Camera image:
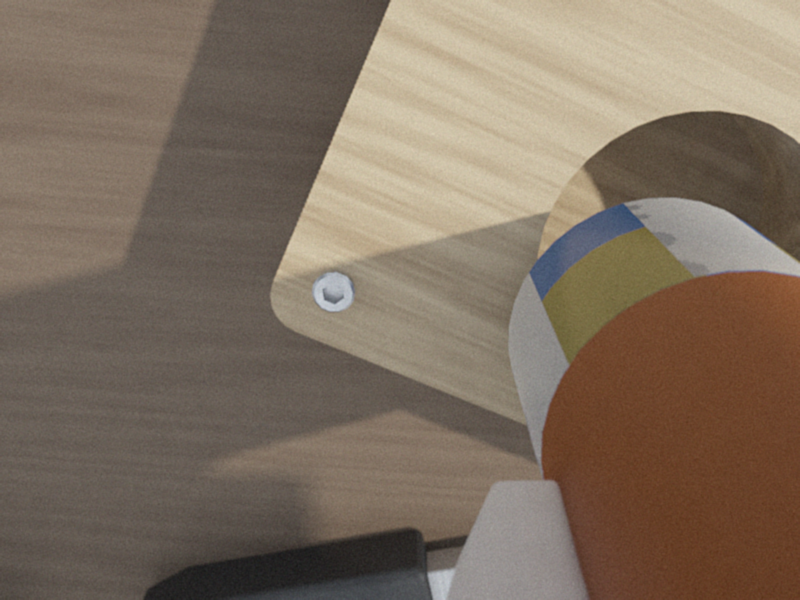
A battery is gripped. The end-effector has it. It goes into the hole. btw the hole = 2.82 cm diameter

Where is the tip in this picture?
(648, 333)
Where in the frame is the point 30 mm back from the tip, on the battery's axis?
(783, 529)
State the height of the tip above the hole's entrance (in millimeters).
2.6 mm
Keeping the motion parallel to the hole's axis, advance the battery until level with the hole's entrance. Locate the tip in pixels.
(640, 322)
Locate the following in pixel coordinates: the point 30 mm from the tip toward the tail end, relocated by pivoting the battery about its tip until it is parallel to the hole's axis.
(783, 529)
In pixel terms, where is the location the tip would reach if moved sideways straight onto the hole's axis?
(697, 272)
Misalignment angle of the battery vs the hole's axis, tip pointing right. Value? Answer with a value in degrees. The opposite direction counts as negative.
0.0
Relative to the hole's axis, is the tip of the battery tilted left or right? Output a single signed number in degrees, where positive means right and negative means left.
0.0
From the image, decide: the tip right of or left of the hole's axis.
left
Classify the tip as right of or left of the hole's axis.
left
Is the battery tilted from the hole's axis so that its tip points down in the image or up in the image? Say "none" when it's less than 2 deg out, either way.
none
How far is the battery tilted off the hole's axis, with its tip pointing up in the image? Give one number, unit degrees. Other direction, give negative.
0.0
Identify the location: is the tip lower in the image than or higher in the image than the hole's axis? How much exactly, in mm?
lower, 6.0 mm
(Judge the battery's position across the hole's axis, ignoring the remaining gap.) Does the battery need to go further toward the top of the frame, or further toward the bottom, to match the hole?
Further toward the top
